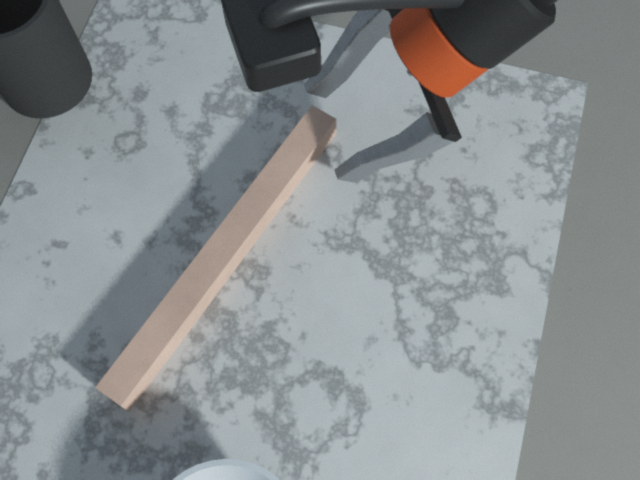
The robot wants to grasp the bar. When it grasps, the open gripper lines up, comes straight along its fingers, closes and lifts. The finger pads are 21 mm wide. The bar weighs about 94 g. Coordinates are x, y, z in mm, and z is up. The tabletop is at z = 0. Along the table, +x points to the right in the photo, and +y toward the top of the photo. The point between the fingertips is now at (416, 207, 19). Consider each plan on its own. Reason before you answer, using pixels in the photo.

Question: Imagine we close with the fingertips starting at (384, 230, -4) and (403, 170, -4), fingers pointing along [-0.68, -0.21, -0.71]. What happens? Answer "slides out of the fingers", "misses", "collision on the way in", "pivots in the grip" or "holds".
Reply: Open fingertips: (287, 121) and (312, 194)
Their height above the table: -4 mm
Way in: a finger hits the table at (336, 187).
Answer: collision on the way in

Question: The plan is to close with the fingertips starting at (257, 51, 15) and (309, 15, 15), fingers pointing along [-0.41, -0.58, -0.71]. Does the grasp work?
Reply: Open fingertips: (81, 352) and (158, 409)
Their height above the table: 15 mm
Way in: clear.
The fingers overlap it by 19 mm from their tips.
Width at the pads: 20 mm
Once gripped, the pads press on it head-on.
Weight: about 94 g
Center of mass: (225, 250)
The pads can hold that.
Answer: Yes

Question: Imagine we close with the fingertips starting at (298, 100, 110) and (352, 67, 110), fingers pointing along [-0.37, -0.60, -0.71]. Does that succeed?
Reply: Open fingertips: (114, 222) and (208, 279)
Their height above the table: 110 mm
Way in: clear.
Between the pads: nothing. They close 115 mm short of it.
Answer: No

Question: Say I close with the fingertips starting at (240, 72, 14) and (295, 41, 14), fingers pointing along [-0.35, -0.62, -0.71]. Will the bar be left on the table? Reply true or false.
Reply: Open fingertips: (59, 322) and (140, 369)
Their height above the table: 14 mm
Way in: a finger hits the bar at (158, 337).
Answer: true

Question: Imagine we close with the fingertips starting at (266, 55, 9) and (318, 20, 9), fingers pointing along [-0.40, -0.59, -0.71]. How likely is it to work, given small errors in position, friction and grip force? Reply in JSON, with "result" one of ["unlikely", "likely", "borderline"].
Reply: Open fingertips: (98, 349) and (175, 404)
Their height above the table: 9 mm
Way in: clear.
The fingers overlap it by 28 mm from their tips.
Width at the pads: 20 mm
Once gripped, the pads press on it head-on.
Weight: about 94 g
Center of mass: (225, 250)
The pads can hold that.
Answer: {"result": "likely"}
